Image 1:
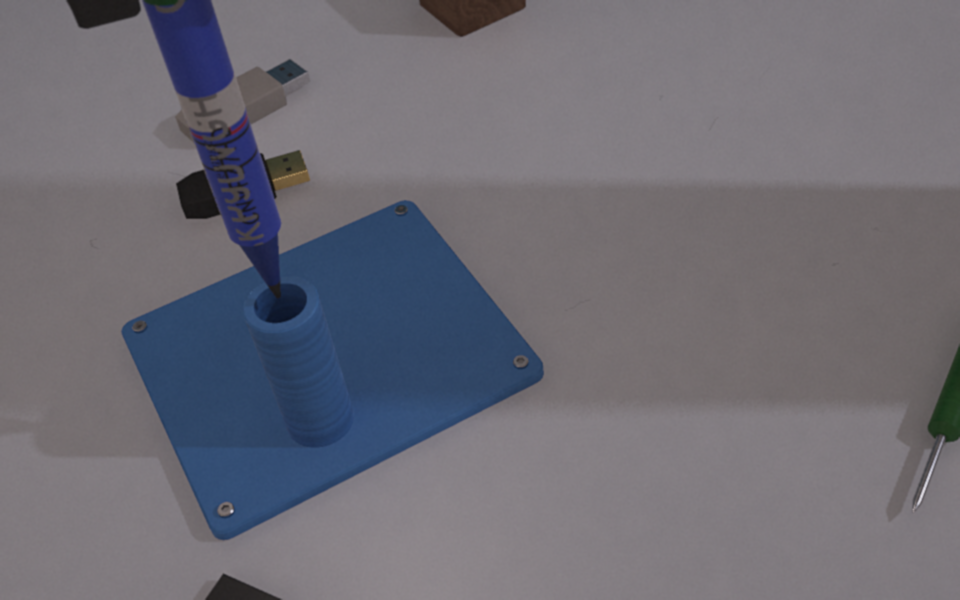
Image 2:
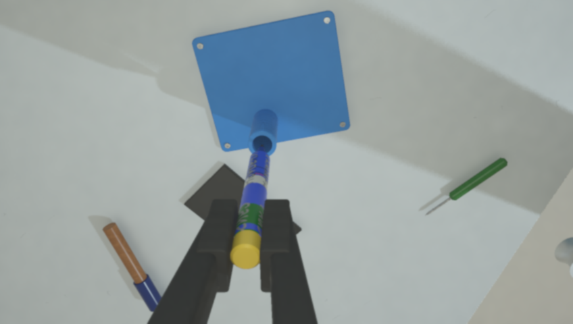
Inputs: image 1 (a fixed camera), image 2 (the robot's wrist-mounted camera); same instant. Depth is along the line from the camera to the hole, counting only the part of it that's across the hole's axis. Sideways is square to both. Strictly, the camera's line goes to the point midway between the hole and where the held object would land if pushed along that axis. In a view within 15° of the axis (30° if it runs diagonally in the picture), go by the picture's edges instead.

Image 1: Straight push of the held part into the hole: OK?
Yes. It's lined up and straight, so guide it straight in.
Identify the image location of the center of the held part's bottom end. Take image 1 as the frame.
(278, 296)
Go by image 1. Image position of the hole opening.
(280, 303)
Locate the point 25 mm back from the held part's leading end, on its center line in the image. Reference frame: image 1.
(251, 218)
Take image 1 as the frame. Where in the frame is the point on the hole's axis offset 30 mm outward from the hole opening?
(248, 209)
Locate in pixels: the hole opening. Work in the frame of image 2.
(262, 144)
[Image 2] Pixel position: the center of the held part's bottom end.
(262, 145)
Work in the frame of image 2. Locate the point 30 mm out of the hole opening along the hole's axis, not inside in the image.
(259, 165)
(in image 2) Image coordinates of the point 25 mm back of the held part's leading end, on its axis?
(259, 162)
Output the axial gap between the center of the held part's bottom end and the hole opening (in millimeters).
1.9
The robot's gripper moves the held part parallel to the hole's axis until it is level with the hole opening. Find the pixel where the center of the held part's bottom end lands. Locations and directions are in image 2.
(262, 144)
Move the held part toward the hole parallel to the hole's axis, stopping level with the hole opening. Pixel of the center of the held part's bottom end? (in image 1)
(280, 302)
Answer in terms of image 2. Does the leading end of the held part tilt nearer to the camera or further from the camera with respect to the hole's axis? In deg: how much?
0°
